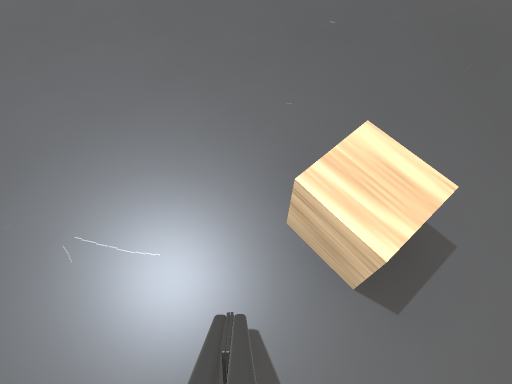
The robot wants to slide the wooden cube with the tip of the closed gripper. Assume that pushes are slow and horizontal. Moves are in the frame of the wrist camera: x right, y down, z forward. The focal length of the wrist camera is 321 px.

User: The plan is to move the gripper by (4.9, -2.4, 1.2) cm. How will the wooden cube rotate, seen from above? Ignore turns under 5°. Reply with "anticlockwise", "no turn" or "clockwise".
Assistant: anticlockwise
